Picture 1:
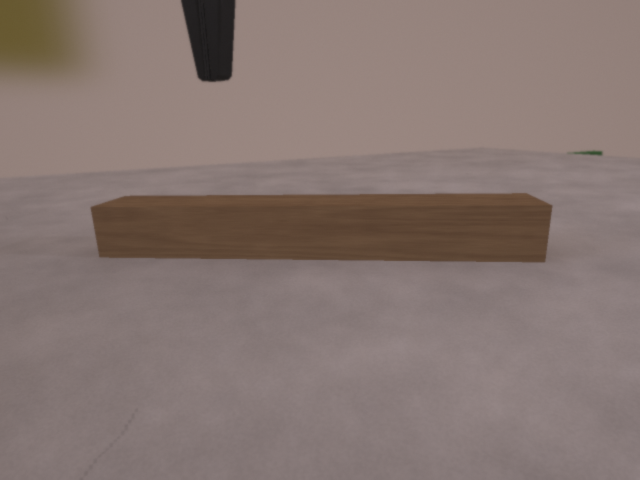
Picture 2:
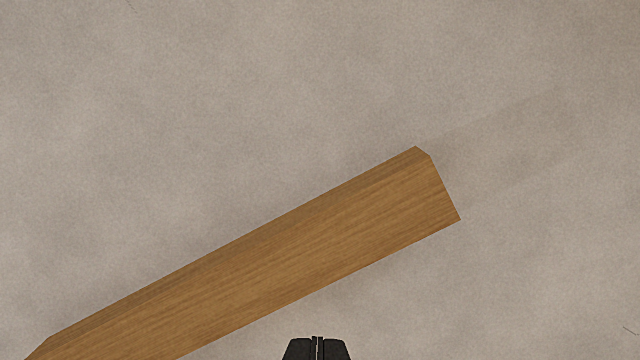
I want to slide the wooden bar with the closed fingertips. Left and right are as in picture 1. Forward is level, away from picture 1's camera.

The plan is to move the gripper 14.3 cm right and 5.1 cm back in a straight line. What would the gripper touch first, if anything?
Nothing
